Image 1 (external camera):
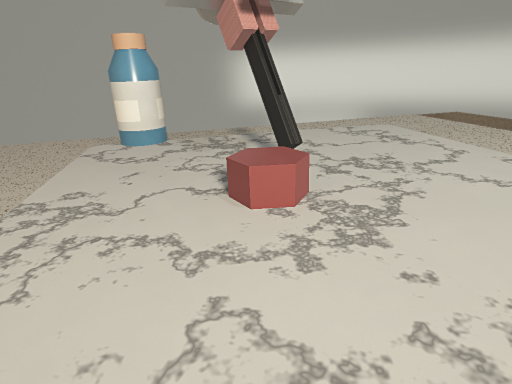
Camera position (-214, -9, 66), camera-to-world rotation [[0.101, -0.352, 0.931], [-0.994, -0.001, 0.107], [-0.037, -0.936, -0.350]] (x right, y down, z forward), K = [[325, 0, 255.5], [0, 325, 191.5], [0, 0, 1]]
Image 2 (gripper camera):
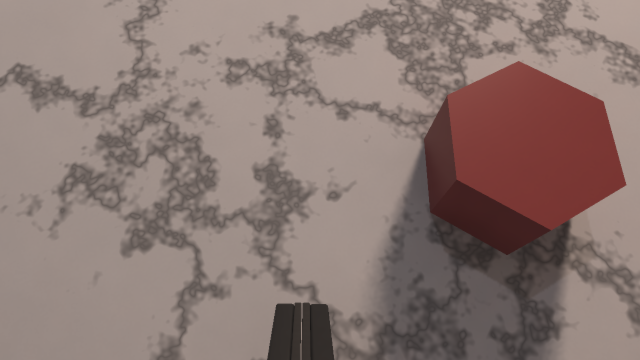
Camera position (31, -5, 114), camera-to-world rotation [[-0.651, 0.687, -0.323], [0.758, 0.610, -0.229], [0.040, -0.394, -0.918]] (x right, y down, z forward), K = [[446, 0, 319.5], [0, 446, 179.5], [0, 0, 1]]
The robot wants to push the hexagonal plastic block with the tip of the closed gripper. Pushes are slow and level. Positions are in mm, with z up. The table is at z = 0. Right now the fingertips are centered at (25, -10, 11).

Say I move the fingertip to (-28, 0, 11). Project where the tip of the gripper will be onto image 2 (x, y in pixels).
(469, 196)

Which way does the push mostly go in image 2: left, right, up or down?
right

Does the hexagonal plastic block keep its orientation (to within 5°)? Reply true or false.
true
